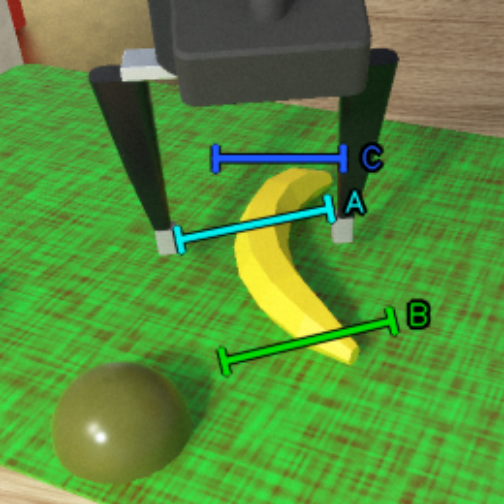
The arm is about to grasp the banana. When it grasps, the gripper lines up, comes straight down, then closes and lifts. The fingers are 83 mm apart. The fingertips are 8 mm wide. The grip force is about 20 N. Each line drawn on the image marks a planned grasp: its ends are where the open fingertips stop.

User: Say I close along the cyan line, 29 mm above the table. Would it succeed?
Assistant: No
